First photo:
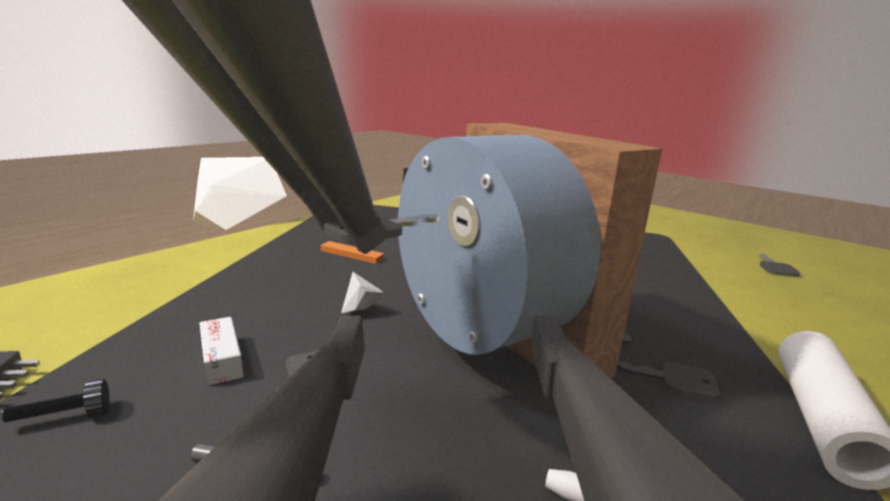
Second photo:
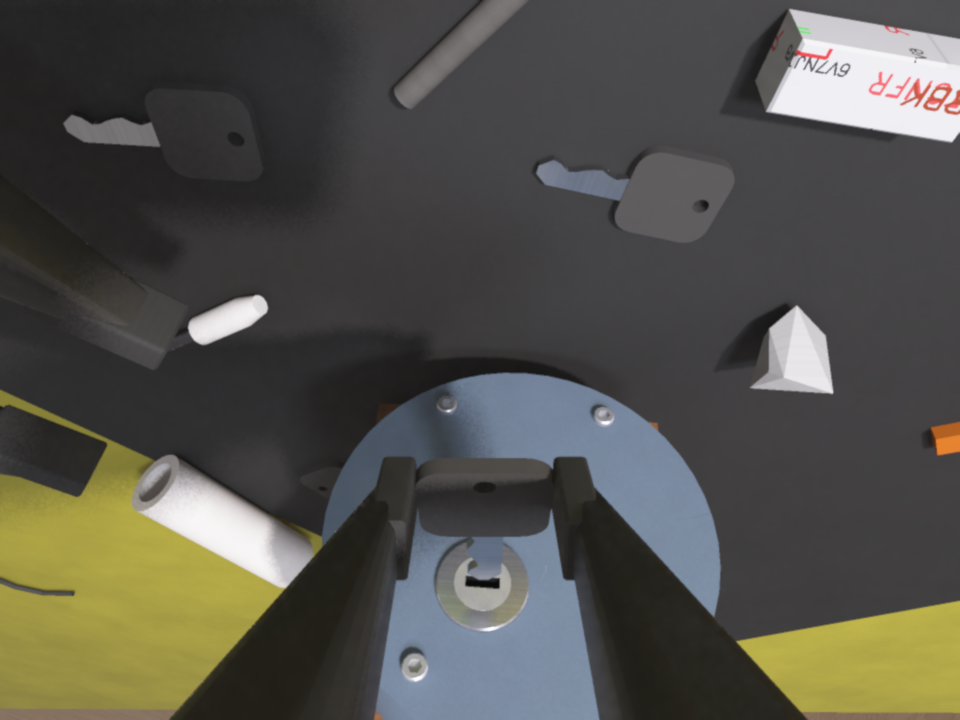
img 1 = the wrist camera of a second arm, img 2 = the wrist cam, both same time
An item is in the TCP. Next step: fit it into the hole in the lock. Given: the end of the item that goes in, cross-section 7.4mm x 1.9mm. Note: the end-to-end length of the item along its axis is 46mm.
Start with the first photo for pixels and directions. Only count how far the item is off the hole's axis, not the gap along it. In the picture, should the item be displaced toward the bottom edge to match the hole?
Yes

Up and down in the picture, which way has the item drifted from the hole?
Up

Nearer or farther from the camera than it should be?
nearer

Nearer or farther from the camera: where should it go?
farther

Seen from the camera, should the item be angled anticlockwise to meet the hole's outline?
No

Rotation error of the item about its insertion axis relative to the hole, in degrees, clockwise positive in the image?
-4.0

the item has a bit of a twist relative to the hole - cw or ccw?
ccw
